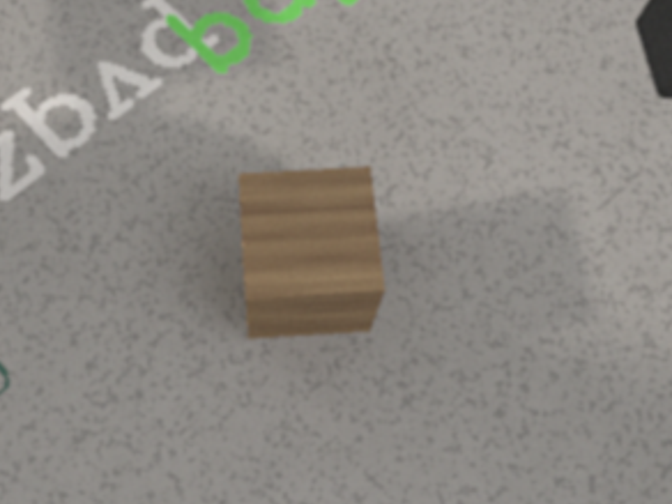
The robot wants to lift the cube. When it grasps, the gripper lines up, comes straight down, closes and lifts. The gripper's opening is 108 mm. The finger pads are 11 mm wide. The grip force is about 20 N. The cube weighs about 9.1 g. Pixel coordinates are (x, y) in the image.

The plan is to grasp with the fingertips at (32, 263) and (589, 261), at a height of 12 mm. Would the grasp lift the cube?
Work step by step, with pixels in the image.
Way in: clear.
The fingers overlap it by 13 mm from their tips.
Width at the pads: 24 mm
Once gripped, the pads press on it head-on.
Weight: about 9.1 g
Center of mass: (306, 256), 1 mm horizontally from the middle of where it's gripped
The pads can hold that.
Answer: Yes
